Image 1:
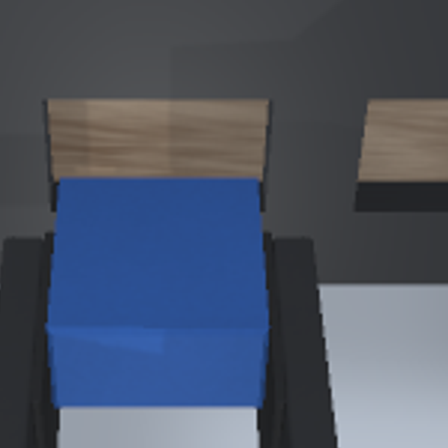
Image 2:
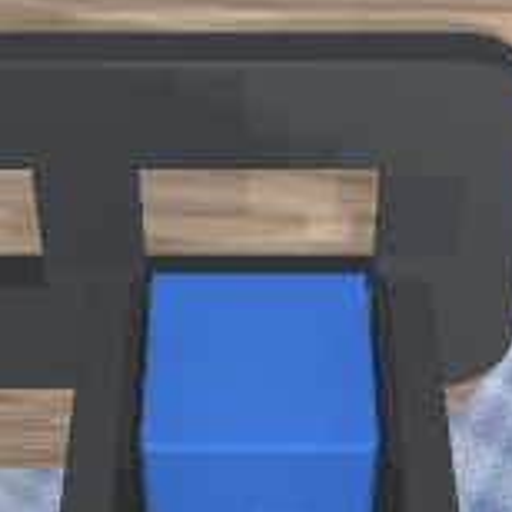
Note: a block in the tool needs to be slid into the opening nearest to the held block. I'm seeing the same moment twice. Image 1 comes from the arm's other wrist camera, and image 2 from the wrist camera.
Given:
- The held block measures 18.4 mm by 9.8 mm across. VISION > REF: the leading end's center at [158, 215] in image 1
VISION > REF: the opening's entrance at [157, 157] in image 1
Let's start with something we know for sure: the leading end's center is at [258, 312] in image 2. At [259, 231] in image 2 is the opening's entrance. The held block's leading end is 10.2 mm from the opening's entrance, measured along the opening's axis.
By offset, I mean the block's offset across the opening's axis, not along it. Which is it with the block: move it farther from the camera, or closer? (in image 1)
Move it farther from the camera, 1.0 mm.
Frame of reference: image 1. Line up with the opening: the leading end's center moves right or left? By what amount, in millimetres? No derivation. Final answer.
0.1 mm left
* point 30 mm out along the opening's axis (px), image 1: [157, 373]
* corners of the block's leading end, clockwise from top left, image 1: [65, 177], [252, 178], [247, 250], [69, 250]
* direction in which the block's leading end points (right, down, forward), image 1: [0.00, -0.72, 0.69]
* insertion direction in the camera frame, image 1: [0.00, -0.72, 0.69]
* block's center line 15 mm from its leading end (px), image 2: [259, 435]
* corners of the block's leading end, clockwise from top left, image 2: [158, 274], [359, 274], [354, 348], [163, 349]
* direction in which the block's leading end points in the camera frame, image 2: [0.00, -0.73, 0.69]
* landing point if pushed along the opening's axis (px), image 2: [258, 239]
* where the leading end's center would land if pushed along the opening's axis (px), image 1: [158, 149]
